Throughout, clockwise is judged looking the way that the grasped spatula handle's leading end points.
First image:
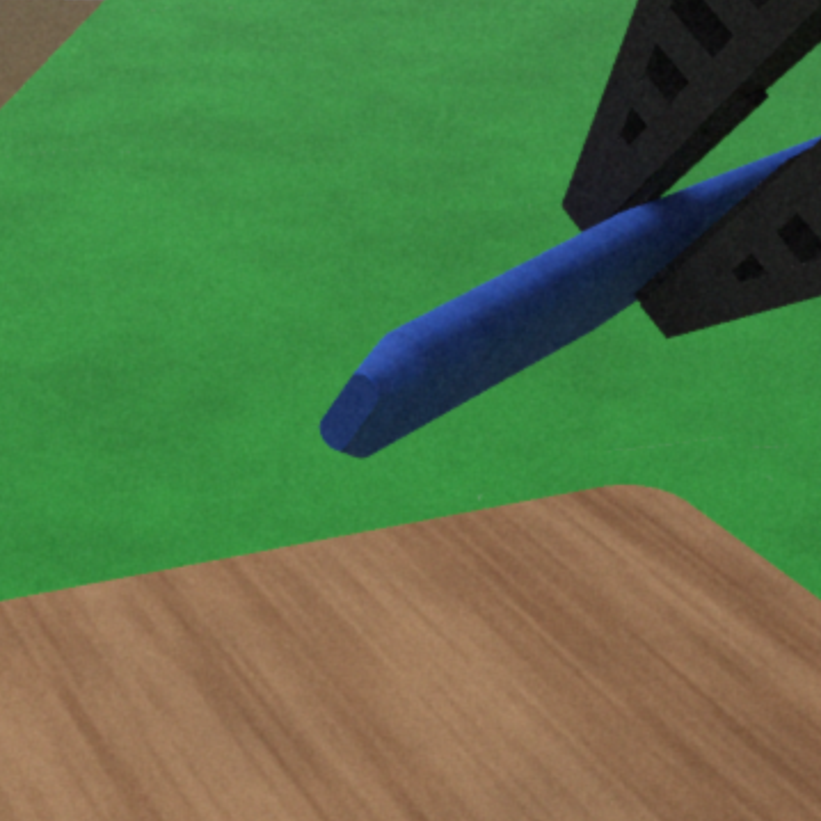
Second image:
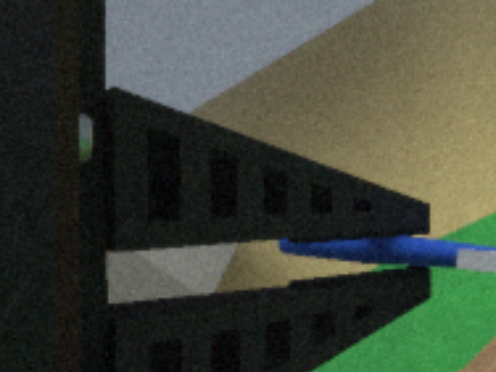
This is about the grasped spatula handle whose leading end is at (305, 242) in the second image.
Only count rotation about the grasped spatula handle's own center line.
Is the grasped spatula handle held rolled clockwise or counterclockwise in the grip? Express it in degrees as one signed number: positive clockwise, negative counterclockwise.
8
